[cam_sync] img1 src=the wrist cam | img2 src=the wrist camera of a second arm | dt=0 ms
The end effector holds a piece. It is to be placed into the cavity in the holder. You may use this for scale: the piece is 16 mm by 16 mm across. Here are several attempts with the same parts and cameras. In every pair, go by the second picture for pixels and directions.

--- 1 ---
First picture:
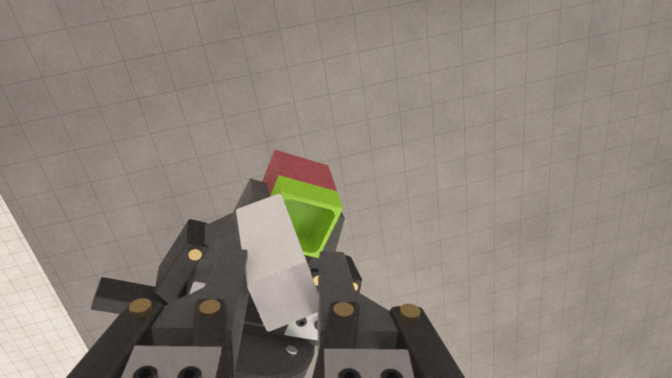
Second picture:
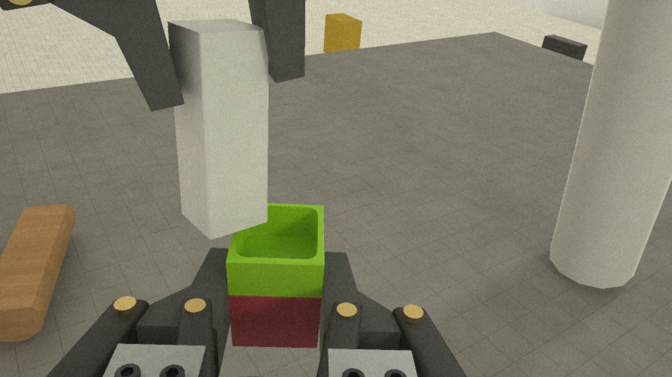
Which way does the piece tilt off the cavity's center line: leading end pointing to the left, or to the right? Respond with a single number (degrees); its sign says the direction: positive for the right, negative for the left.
-1.2
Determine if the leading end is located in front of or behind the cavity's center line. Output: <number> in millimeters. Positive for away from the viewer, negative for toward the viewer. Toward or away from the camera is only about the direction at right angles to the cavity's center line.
3
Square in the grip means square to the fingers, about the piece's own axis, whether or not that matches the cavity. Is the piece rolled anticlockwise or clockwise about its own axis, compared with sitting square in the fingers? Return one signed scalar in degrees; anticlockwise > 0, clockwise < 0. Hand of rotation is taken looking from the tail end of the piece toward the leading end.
19.3
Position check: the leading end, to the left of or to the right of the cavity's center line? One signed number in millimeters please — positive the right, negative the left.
-13
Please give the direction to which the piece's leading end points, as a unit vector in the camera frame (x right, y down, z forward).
[-0.07, 0.90, 0.44]

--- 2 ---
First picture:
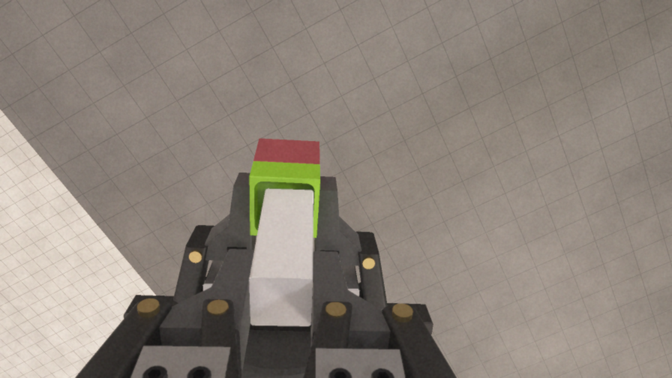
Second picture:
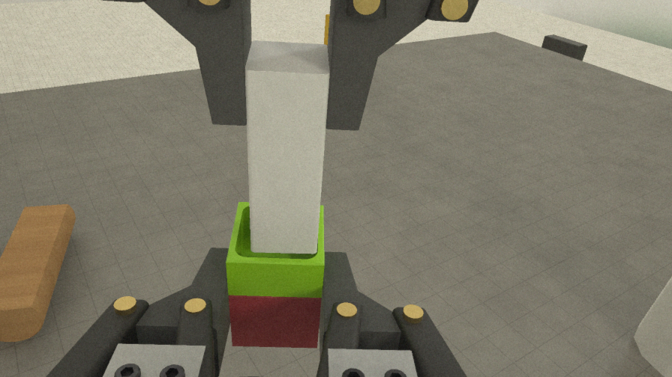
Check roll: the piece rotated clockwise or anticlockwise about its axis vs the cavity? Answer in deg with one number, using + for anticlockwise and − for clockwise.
0.9
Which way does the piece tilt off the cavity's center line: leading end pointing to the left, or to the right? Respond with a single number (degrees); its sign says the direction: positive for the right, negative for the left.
0.0
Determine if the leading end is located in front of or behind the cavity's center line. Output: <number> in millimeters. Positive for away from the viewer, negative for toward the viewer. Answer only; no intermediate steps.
-1
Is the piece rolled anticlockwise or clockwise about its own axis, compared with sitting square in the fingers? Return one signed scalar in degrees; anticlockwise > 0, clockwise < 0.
0.0
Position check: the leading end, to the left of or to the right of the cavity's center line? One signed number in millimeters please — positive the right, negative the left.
2
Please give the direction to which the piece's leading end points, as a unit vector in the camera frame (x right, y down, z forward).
[-0.07, 0.81, 0.59]

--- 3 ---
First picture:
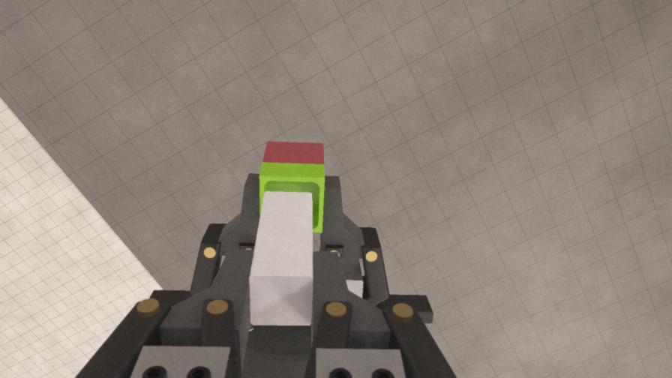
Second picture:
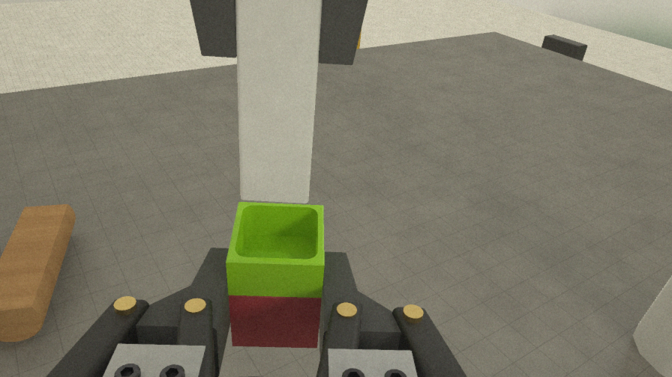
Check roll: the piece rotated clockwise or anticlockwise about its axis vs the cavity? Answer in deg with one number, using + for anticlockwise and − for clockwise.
-0.2
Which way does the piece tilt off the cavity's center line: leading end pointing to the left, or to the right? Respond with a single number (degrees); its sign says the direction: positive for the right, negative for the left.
-0.8
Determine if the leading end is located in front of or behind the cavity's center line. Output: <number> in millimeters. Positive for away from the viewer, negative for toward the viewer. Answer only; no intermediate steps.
4
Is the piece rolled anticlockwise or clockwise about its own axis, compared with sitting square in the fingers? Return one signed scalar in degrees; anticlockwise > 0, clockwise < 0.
0.0
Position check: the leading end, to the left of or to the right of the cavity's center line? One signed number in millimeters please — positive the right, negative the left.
-1
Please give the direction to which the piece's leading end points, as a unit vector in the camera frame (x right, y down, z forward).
[-0.08, 0.82, 0.57]

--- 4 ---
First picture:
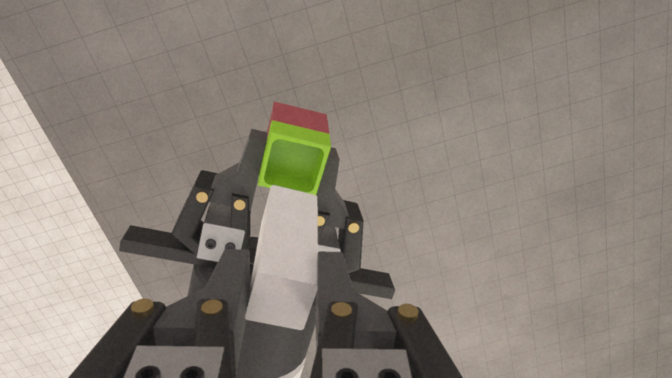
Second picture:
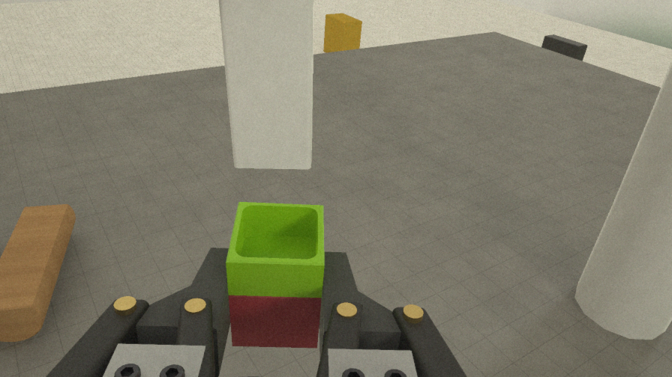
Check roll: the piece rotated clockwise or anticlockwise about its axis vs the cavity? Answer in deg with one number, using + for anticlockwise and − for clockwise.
-0.4
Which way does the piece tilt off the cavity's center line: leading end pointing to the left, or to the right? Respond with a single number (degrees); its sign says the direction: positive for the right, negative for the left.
2.1
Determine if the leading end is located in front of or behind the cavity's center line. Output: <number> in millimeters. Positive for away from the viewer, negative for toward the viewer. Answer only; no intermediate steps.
-3
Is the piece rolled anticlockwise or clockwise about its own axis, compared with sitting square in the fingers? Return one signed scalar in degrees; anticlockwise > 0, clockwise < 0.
-13.2
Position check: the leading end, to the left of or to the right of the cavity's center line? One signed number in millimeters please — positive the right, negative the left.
-1
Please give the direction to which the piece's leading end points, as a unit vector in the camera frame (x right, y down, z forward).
[-0.03, 0.82, 0.57]
